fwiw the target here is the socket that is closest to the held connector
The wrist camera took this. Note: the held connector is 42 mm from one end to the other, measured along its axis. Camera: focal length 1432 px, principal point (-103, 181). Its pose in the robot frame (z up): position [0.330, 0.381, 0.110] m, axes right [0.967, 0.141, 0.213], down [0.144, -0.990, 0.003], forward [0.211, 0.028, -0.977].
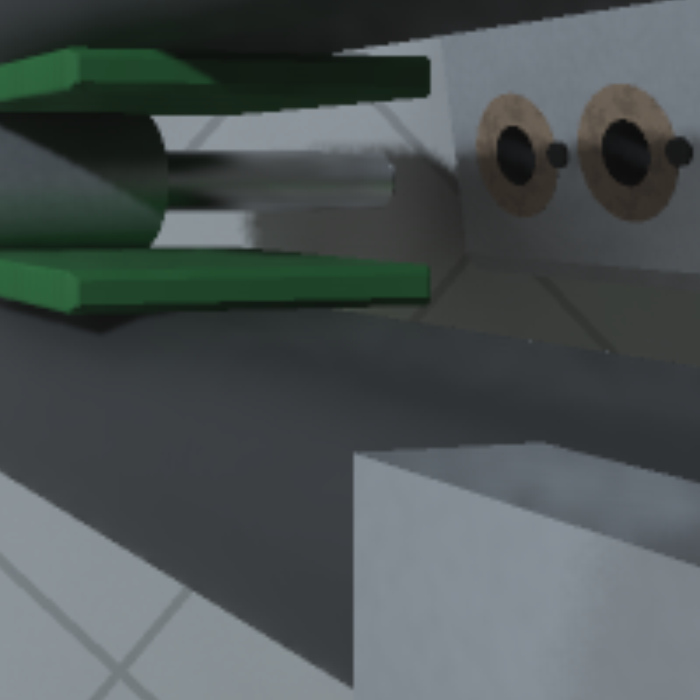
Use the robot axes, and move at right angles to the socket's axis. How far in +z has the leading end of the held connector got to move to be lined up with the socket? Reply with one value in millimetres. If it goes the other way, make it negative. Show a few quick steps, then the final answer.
Move down in the image ≈ 0.7 mm, along [0.28, -0.96, 0.09]
Move away from the camera ≈ -1.3 mm, along [0.03, -0.09, -1.00]
z: 0.7 × 0.09 + -1.3 × -1.0 = 1.4 mm
=> 1.4
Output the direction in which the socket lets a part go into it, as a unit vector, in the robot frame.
[0.96, 0.28, 0.00]
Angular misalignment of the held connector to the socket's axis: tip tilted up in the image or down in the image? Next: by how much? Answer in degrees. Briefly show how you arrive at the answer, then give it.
Tip at (384, 181)
20 mm back along its center line: (110, 181)
If it were straight, that would be at (109, 224)
The difference has a component of 42.5 px up in the image
At about 15.43 px/mm, that's 42.5 / 15.43 = 2.8 mm
Its tail end leans asin(2.8 / 20) = 8° that way, so its tip points down in the image
=> down, 8°
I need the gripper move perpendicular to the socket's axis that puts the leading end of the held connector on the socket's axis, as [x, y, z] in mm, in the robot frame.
[0.2, -0.6, 1.4]
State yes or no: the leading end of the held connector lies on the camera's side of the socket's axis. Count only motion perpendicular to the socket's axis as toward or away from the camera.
no
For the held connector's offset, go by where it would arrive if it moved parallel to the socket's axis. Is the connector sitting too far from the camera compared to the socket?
Yes
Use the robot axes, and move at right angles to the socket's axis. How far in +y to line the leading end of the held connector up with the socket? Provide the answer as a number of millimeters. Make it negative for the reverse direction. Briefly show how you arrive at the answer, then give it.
Move down in the image ≈ 0.7 mm, along [0.28, -0.96, 0.09]
Move away from the camera ≈ -1.3 mm, along [0.03, -0.09, -1.00]
y: 0.7 × -0.96 + -1.3 × -0.09 = -0.6 mm
=> -0.6
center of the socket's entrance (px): (626, 152)
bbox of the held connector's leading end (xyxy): [372, 160, 396, 201]
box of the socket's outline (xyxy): [602, 119, 651, 186]
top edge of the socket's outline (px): (619, 119)
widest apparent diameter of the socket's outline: 68 px
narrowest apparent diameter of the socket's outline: 48 px
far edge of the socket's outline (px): (603, 156)
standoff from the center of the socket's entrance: 17.9 mm
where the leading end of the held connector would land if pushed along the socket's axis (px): (611, 145)
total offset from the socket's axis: 1.5 mm
